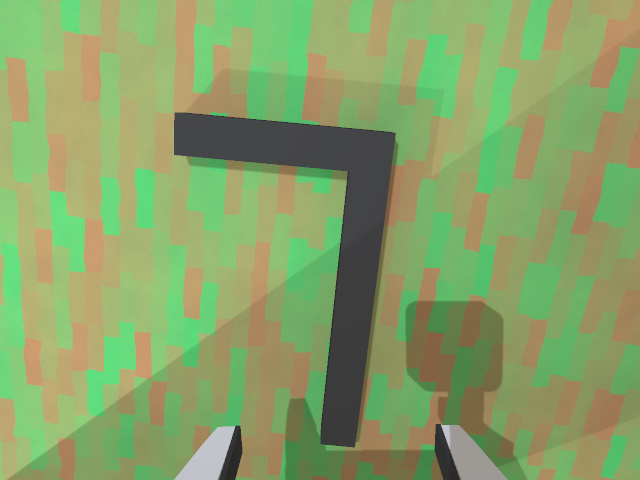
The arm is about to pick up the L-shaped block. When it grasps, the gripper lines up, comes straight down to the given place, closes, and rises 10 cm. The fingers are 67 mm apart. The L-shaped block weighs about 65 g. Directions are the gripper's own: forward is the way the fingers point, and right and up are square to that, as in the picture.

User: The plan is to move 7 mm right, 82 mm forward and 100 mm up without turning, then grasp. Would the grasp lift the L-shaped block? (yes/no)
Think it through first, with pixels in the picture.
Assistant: Open fingertips: (274, 134) and (420, 130)
Their height above the table: 8 mm
Way in: a finger hits the L-shaped block at (269, 123).
Answer: no
